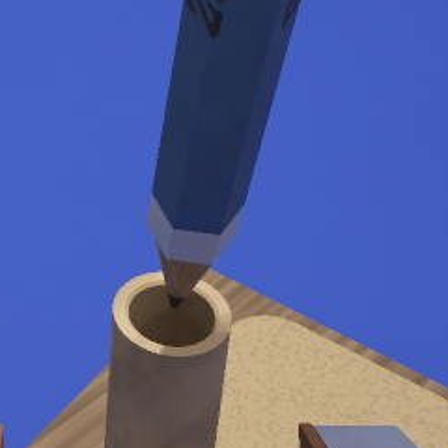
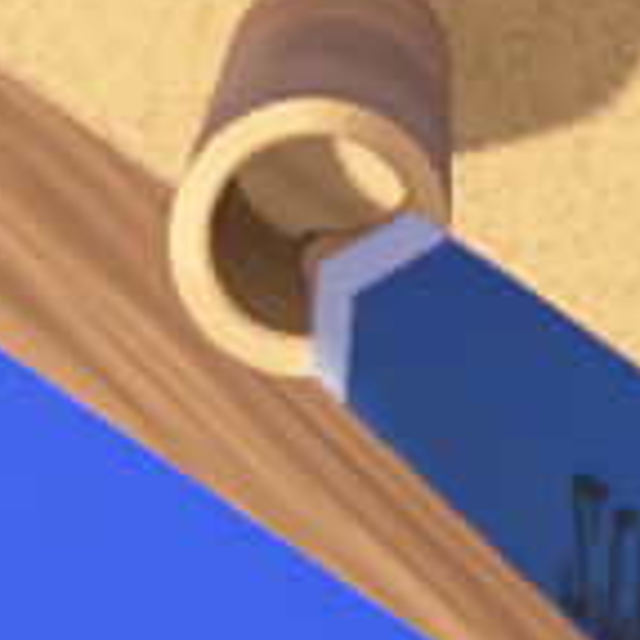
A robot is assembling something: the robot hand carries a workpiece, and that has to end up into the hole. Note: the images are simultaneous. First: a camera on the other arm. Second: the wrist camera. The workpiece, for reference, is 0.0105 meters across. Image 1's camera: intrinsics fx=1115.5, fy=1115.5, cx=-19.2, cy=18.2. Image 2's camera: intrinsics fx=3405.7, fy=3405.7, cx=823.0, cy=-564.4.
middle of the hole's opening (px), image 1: (171, 312)
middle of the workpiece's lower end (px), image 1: (174, 304)
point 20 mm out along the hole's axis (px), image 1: (183, 189)
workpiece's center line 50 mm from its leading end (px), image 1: (231, 46)
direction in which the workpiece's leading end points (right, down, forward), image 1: [0.02, 0.69, 0.73]
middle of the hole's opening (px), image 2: (310, 238)
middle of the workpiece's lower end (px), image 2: (310, 240)
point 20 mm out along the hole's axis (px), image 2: (293, 340)
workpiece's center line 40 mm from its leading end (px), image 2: (545, 435)
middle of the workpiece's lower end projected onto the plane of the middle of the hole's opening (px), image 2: (311, 233)
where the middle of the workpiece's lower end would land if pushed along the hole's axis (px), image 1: (173, 312)

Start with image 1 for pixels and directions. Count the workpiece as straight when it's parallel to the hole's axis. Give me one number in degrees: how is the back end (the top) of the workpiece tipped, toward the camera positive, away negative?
+17°

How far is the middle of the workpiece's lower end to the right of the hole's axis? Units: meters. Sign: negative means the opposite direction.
0.000

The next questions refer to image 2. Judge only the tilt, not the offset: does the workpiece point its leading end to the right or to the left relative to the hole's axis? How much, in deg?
left, 17°
